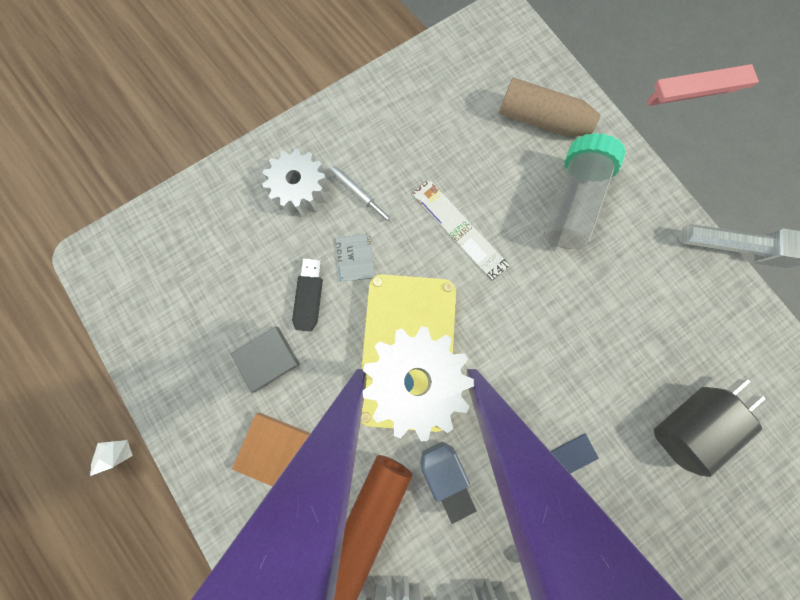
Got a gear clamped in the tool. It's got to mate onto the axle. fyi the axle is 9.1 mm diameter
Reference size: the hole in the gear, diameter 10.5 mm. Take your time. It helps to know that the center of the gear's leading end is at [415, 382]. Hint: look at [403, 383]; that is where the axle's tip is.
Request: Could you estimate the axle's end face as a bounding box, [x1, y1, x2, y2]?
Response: [393, 372, 414, 393]
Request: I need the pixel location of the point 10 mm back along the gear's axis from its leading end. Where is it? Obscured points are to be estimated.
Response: [416, 381]
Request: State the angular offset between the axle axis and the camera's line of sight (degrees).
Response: 4
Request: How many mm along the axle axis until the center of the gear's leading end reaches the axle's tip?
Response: Can't tell exactly when looking along the axis: probably 0 to 8 mm. A side view would settle it.
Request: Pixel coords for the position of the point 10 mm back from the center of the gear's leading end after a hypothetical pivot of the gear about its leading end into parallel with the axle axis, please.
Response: [416, 384]
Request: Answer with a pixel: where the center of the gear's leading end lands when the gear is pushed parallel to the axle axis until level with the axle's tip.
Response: [415, 381]
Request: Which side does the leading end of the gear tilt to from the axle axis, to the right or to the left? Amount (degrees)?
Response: 0 deg
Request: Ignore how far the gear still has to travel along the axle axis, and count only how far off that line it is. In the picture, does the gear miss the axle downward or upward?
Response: It misses upward in the picture.
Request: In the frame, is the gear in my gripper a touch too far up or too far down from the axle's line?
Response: up
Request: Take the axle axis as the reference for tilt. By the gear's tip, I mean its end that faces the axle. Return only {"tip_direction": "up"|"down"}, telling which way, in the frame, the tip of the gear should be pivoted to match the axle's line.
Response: {"tip_direction": "up"}
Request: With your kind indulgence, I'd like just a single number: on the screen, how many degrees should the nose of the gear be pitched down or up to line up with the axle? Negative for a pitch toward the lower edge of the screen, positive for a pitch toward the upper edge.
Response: +5°
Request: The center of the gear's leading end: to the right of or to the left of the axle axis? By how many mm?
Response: 5.1 mm right
